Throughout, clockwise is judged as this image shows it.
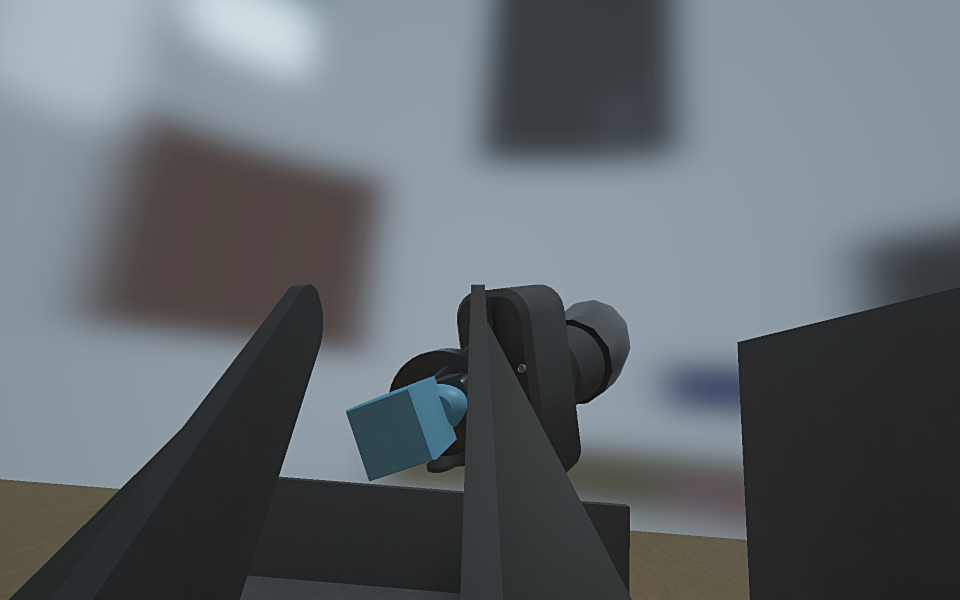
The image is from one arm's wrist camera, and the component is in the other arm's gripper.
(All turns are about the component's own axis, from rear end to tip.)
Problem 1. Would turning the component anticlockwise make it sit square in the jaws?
no
